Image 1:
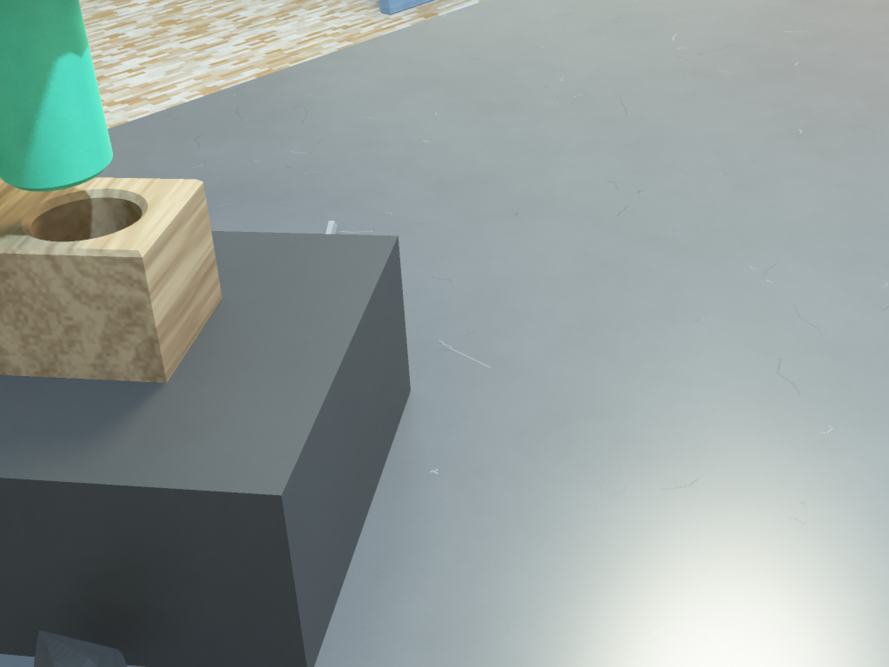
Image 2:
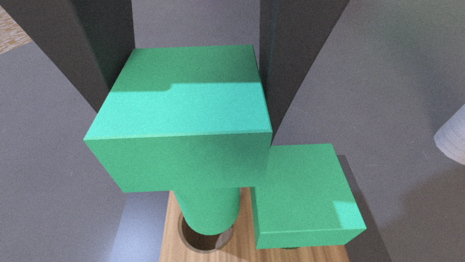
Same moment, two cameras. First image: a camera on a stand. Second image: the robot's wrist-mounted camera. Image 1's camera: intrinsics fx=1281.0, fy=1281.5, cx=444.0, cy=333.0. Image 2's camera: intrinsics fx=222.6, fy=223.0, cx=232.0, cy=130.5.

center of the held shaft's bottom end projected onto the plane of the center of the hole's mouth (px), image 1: (68, 217)
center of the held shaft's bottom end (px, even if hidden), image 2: (211, 207)
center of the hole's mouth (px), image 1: (85, 214)

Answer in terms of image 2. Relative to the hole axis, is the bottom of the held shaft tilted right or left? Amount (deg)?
left, 1 deg
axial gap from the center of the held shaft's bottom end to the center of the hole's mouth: 14.9 mm
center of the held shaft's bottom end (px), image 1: (58, 169)
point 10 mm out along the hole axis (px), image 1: (78, 182)

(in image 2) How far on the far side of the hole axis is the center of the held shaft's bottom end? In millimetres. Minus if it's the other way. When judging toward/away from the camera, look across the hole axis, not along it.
1.2

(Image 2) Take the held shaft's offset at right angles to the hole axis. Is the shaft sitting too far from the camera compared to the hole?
Yes
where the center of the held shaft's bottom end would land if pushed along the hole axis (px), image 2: (213, 216)

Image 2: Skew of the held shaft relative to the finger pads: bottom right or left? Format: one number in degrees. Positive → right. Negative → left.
0
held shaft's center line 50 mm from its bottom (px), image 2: (201, 153)
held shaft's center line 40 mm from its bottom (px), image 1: (24, 33)
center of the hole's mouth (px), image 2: (207, 220)

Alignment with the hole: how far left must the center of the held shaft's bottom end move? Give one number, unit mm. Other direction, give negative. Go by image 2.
4.5

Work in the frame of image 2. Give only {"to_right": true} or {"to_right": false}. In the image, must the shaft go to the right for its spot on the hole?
{"to_right": false}

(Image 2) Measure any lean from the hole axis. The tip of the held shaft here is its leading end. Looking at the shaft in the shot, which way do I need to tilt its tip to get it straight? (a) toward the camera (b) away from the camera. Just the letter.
b

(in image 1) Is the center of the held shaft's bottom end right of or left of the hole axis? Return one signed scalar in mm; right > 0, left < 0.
-4.6

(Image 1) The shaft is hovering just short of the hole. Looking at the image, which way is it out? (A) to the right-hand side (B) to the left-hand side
B
